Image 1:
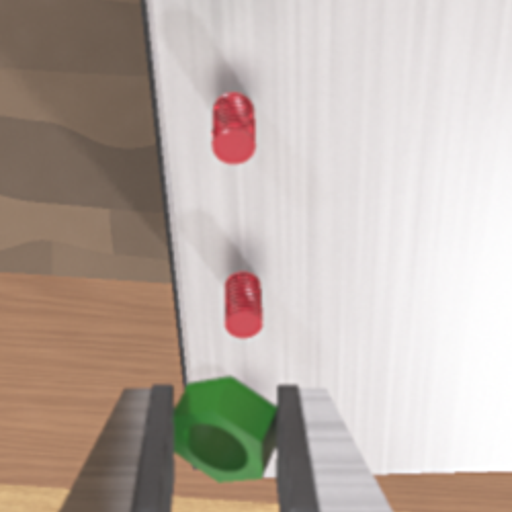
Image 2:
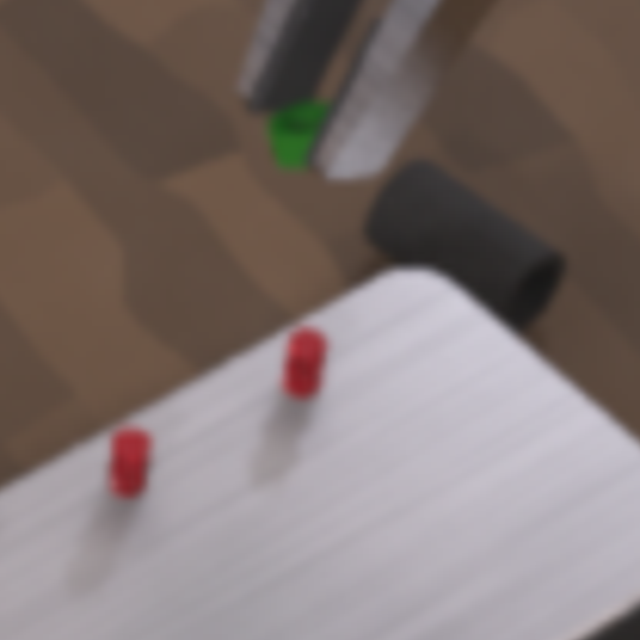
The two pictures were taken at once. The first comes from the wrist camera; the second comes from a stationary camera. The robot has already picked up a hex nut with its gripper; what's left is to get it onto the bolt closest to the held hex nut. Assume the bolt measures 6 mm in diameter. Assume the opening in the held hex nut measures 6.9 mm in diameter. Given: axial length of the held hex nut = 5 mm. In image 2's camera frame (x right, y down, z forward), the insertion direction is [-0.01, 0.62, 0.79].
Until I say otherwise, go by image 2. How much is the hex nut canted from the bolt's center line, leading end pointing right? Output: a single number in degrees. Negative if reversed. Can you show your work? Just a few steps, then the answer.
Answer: Leading end at [309, 152]
10 mm back along its center line: [299, 86]
If it were straight, that would be at [317, 98]
The difference has a component of 19.4 px left
At about 7.44 px/mm, that's 19.4 / 7.44 = 2.6 mm
Its back end leans asin(2.6 / 10) = 15° that way, so its leading end points right
=> 15
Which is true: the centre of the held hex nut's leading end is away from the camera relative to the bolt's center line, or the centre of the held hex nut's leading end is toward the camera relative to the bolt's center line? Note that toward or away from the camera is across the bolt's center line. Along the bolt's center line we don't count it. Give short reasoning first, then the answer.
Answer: Image 2: leading end at [309, 152], bolt at [308, 341]
Image 1: leading end at [234, 410], bolt at [233, 148]
Let g be the gap along the axis, d the offset away from image 2's camera, and s the offset to the right in image 2
s ≈ -3.6 mm
In image 2 it looks 25.3 mm out along the axis: 0.7 g + 0.71 d = 25.3
In image 1 it looks 26.9 mm out along the axis: 0.58 g - 0.57 d - 0.58 s = 26.9
Solving: g = 39.5 mm, d = -3.3 mm
=> Toward
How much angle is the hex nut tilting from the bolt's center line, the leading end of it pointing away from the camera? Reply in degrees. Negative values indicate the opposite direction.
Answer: -16
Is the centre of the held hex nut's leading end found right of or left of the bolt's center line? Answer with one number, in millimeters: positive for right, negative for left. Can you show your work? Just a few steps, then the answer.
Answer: Leading end at [309, 152], bolt at [308, 341]
Gap along the axis ≈ 39.4 mm
Pushed straight on, it lands at [280, 353]
Its miss has a component of 25.2 px left
Scale that way ≈ 7.02 px/mm
Offset = 25.2 / 7.02 = 3.6 mm
=> -3.6
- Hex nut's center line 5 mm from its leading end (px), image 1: [216, 447]
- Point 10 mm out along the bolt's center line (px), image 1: [234, 195]
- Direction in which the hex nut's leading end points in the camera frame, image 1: [0.37, -0.57, 0.73]
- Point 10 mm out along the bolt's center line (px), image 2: [315, 291]
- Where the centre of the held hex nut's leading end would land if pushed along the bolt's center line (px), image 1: [232, 177]
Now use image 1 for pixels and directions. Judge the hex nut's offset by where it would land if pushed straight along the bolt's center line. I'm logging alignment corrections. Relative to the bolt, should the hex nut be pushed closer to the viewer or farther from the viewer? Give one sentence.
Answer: It should be pushed closer to the viewer.
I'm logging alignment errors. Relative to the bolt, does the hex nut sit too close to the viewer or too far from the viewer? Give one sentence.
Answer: It sits too far from the viewer.
